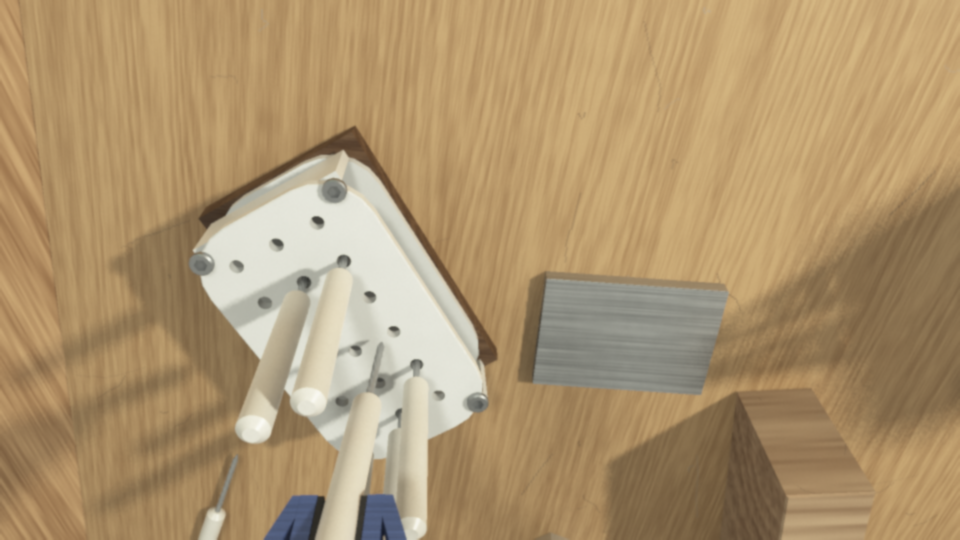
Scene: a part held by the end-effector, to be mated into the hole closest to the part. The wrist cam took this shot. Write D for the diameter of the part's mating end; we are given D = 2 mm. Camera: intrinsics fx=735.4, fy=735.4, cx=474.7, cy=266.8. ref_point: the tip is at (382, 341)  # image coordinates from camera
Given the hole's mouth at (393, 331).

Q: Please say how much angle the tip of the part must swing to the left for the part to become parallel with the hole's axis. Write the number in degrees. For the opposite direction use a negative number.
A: 3
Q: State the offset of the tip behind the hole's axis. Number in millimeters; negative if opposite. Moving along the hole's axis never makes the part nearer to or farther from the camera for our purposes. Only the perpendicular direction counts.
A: 0.7
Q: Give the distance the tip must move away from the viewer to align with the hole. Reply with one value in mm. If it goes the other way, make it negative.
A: -0.7
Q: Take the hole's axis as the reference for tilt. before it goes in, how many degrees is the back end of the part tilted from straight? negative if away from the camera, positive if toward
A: +5°
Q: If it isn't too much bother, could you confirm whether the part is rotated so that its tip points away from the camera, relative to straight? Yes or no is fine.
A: Yes
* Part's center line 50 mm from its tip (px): (358, 441)
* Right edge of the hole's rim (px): (400, 332)
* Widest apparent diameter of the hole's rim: 14 px
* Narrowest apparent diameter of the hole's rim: 12 px
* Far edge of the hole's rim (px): (393, 337)
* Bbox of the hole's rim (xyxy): [386, 325, 400, 337]
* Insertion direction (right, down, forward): [-0.05, -0.44, 0.90]
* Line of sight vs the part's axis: 28°
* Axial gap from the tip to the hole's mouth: 4.9 mm
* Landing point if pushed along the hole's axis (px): (383, 332)
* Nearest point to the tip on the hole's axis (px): (392, 340)
